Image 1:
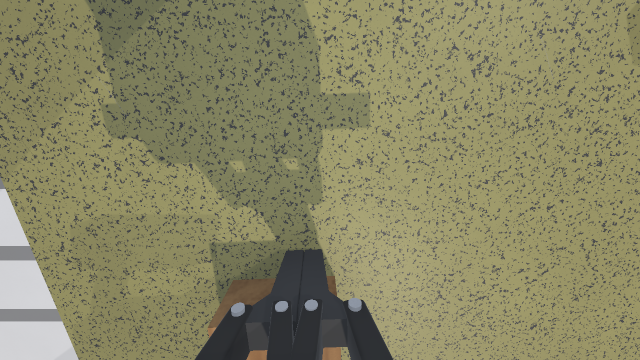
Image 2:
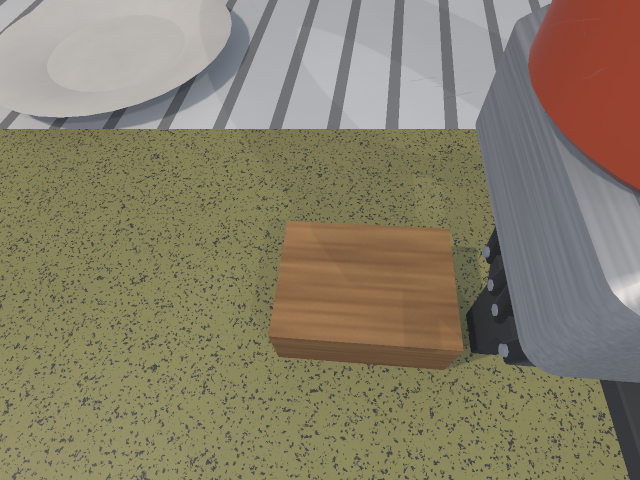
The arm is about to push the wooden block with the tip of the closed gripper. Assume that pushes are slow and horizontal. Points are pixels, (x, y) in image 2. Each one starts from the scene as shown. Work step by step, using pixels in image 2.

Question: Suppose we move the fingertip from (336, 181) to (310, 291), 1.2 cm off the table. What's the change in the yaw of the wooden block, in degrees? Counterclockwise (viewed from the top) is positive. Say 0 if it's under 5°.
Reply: Center of mass: (363, 293)
Looking along the push, its line passes 2.6 cm right of the center of mass.
Pushing on the right turns it counterclockwise.
Answer: 38

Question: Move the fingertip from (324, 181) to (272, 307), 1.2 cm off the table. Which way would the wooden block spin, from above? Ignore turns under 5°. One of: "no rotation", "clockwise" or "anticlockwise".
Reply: Center of mass: (363, 293)
Looking along the push, its line passes 4.1 cm right of the center of mass.
Pushing on the right turns it counterclockwise.
Answer: anticlockwise
